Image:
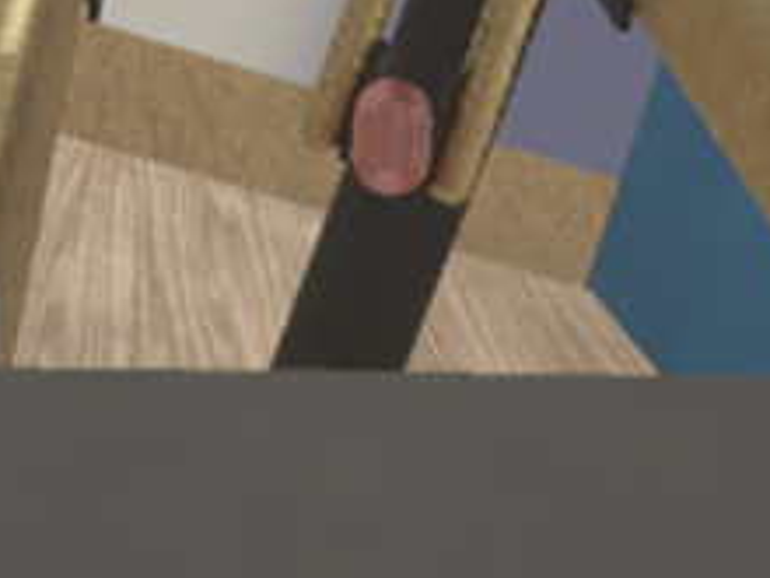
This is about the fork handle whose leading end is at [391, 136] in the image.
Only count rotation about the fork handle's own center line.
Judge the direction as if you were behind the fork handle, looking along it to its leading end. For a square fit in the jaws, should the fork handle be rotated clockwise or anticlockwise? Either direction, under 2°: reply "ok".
anticlockwise
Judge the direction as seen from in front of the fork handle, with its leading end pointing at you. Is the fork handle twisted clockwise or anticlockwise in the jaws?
anticlockwise
